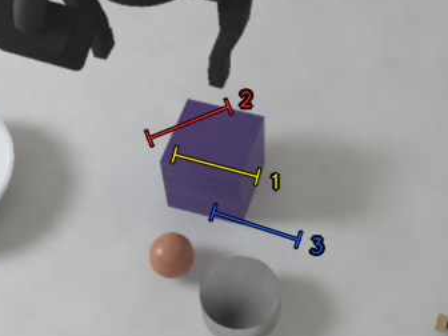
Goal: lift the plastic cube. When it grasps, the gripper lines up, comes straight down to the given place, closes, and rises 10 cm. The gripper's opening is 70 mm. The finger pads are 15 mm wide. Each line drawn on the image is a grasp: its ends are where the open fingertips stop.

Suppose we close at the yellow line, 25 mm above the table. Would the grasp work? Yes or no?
Yes
